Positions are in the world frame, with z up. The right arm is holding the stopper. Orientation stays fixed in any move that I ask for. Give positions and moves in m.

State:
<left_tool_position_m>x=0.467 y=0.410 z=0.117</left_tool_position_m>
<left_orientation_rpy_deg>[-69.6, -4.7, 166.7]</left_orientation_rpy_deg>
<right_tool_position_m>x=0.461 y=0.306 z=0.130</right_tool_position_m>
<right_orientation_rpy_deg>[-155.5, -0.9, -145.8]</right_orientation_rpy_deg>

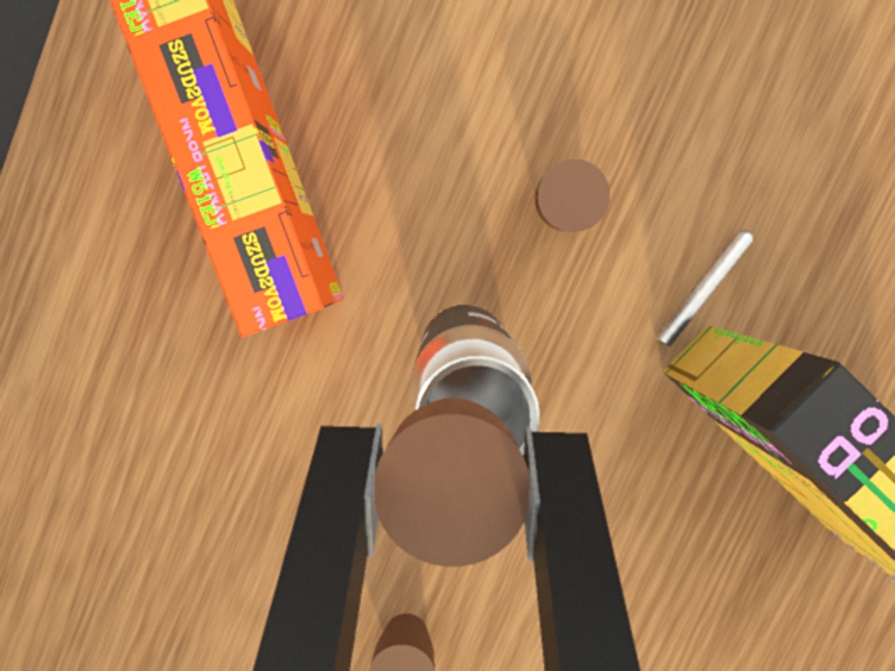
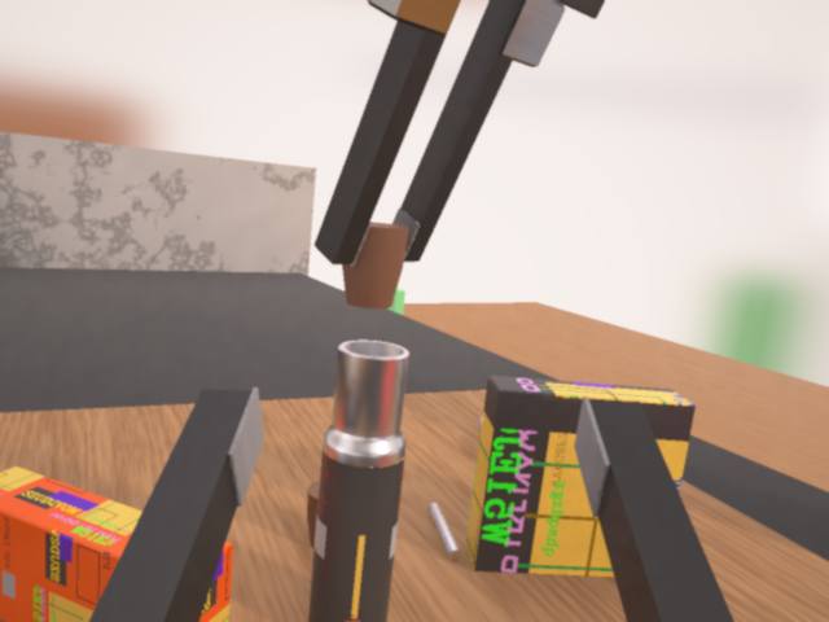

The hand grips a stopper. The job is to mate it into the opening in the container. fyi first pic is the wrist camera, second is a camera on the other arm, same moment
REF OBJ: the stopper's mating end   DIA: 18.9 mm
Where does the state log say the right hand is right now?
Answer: x=0.461 y=0.306 z=0.130
